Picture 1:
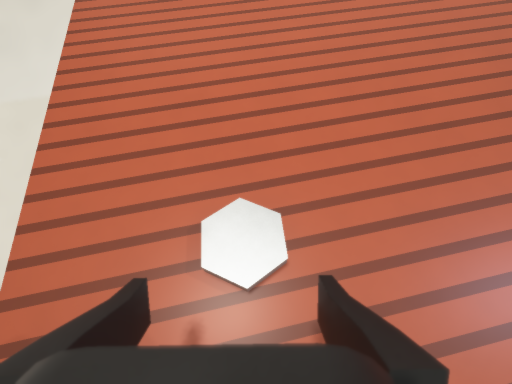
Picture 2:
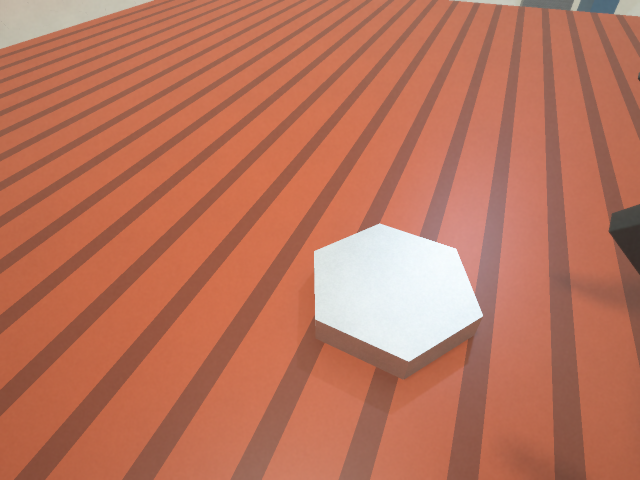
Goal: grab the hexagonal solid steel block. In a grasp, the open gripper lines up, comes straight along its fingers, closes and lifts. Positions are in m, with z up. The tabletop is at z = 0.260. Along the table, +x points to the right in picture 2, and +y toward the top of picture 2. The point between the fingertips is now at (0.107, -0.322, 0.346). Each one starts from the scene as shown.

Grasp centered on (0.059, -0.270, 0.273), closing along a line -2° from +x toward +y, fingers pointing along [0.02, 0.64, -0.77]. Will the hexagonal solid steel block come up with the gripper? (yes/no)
yes

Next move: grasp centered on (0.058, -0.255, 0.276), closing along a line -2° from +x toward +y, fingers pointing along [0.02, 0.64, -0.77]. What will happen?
It slips out as the fingers close.

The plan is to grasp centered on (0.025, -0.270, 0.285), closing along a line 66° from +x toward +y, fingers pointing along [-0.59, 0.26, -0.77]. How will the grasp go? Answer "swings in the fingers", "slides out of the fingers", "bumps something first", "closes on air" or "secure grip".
closes on air
